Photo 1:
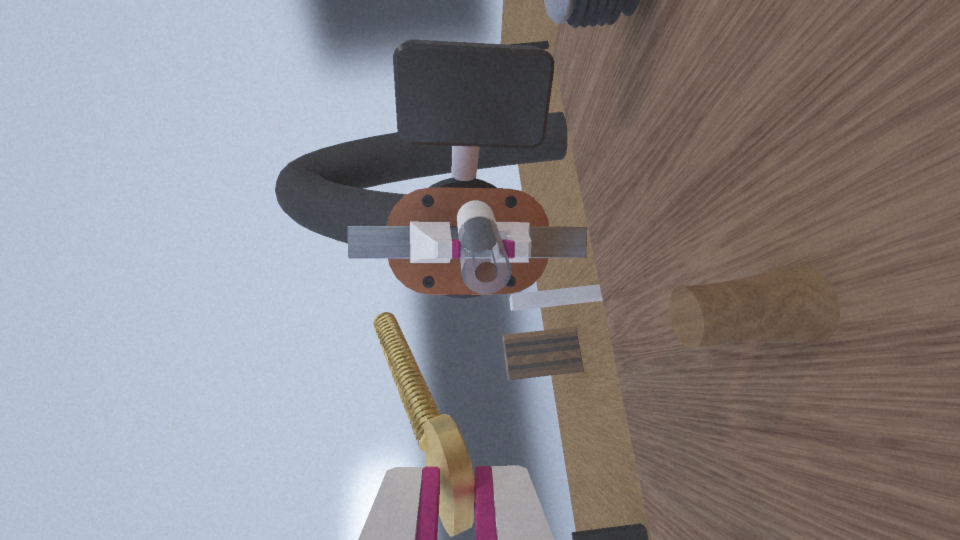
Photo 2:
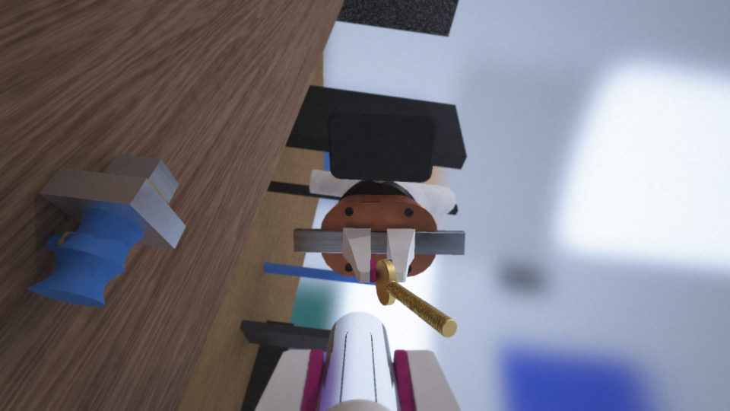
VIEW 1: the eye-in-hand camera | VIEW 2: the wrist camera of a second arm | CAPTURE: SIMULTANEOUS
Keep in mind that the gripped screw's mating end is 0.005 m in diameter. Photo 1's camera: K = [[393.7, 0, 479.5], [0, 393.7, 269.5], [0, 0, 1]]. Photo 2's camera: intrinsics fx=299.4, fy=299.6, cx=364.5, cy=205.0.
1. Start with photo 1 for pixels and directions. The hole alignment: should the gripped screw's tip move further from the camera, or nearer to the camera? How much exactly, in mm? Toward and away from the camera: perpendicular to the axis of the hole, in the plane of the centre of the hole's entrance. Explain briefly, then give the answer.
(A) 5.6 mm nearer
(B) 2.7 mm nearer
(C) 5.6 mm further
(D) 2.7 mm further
Photo 1: leading end at [384, 321], hole at [486, 272]
Photo 2: leading end at [449, 328], hole at [358, 339]
Let g be the gap along the axis, d the offset away from photo 1's camera, and s the offset to the right in photo 1
s ≈ -23.0 mm
In photo 1 it looks 5.8 mm out along the axis: 0.47 g + 0.85 d + 0.22 s = 5.8
In photo 2 it looks 2.4 mm out along the axis: 0.5 g - 0.86 d - 0.03 s = 2.4
Solving: g = 13.0 mm, d = 5.6 mm
=> A
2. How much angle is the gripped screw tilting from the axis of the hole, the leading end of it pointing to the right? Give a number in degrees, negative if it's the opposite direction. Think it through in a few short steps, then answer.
Leading end at [384, 321]
30 mm back along its center line: [428, 427]
If it were straight, that would be at [356, 436]
The difference has a component of 70.6 px to the right
At about 6.71 px/mm, that's 70.6 / 6.71 = 10.5 mm
Its rear end leans asin(10.5 / 30) = 20° that way, so its leading end points to the left
=> -20
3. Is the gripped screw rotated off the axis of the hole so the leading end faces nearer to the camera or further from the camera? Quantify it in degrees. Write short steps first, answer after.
If it were straight, the gripped screw would be seen about 35° from end-on
It's seen about 37° from end-on
Its rear end leans 37 - 35 = 2° further from the camera, so its leading end points nearer to the camera
=> 2° nearer
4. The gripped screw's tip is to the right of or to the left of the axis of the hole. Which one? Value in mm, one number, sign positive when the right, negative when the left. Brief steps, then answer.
Leading end at [384, 321], hole at [486, 272]
Gap along the axis ≈ 13.2 mm
Pushed straight in, it lands at [391, 290]
Its miss has a component of 94.5 px to the left
Scale that way ≈ 4.11 px/mm
Offset = 94.5 / 4.11 = 23.0 mm
=> -23.0
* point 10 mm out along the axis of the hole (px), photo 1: [490, 293]
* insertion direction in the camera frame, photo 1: [-0.08, -0.45, 0.89]
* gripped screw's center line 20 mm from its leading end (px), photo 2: [410, 300]
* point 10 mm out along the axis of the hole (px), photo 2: [358, 316]
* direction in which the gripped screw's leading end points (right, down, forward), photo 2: [0.37, 0.07, -0.93]
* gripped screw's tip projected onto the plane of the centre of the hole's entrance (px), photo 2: [468, 360]
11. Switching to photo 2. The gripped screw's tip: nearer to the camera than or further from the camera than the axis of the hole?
further
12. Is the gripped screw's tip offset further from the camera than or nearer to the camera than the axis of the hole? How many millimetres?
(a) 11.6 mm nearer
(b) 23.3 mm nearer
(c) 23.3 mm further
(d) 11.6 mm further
d
